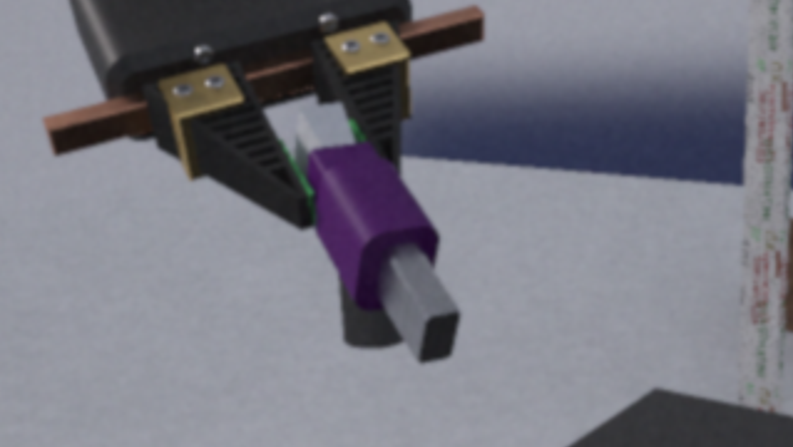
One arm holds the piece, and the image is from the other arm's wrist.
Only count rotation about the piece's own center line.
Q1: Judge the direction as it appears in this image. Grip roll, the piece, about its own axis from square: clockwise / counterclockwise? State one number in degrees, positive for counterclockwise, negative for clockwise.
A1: -11
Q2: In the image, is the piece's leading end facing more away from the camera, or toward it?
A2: toward
